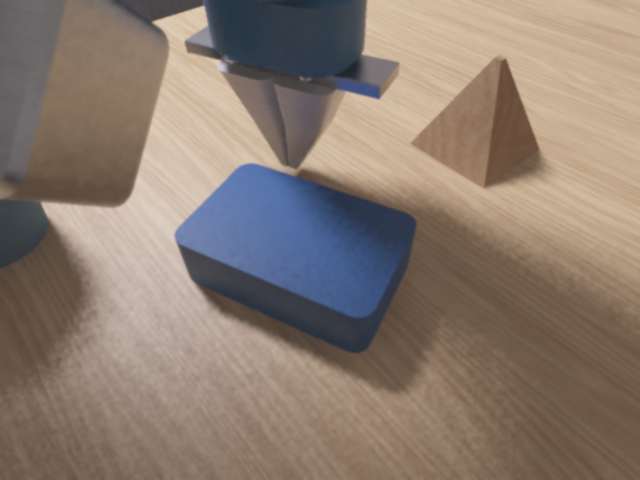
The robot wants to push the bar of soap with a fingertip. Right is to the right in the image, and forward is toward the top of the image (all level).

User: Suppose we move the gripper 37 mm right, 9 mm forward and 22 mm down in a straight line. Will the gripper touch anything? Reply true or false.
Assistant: true
